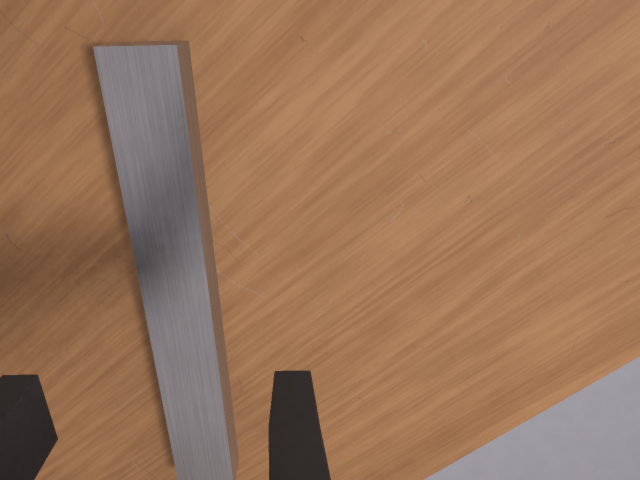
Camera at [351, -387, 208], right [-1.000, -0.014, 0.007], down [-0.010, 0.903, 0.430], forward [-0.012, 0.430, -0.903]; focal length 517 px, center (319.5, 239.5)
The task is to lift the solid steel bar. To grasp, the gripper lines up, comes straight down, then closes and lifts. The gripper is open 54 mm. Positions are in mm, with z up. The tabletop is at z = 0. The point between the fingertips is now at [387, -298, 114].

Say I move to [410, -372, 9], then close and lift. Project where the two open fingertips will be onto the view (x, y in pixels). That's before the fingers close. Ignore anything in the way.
[77, 39] and [227, 37]

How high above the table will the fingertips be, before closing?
9 mm

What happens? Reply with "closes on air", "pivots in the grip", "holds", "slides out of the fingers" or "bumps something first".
pivots in the grip

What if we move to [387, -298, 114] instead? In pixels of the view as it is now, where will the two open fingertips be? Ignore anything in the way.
[48, 409] and [276, 406]

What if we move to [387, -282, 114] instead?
[61, 456] and [277, 452]
